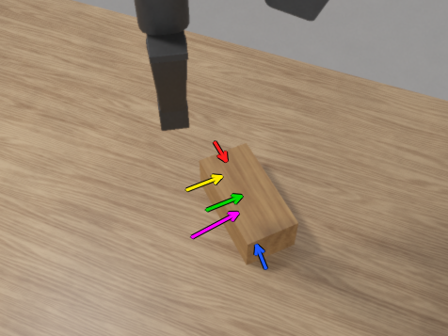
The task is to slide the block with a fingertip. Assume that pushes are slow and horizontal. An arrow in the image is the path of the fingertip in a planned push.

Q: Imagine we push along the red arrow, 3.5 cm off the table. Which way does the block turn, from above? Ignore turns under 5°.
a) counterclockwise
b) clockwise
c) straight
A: c
